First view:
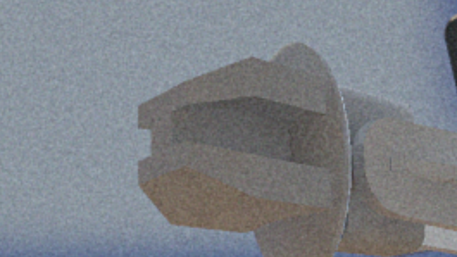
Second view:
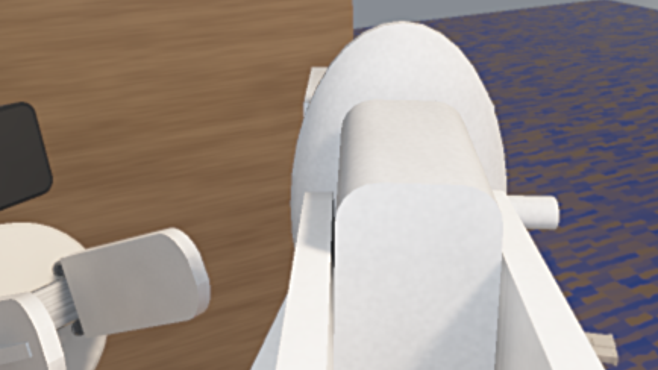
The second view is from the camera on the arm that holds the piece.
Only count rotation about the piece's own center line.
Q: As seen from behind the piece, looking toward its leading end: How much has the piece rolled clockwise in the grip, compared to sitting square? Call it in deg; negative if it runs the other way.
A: 2
